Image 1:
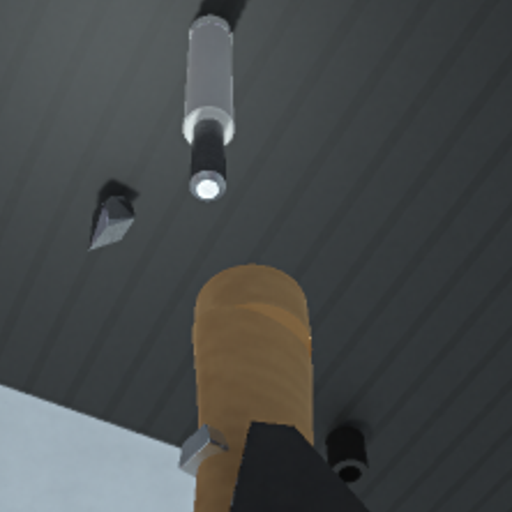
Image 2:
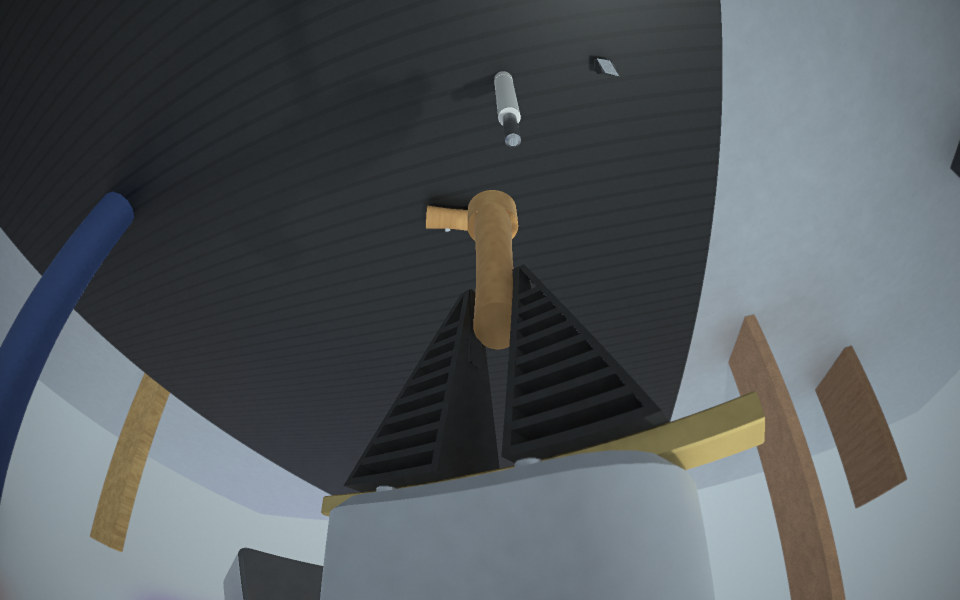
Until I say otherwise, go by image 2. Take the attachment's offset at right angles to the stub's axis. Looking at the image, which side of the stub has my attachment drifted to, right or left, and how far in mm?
Left, 12 mm
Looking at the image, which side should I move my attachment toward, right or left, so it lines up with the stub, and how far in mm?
Right, 12 mm
